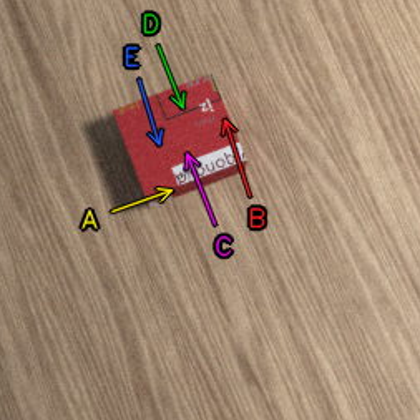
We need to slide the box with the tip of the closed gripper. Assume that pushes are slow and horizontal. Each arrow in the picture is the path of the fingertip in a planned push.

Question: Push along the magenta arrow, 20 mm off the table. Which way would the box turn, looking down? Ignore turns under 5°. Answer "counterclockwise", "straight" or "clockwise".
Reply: straight
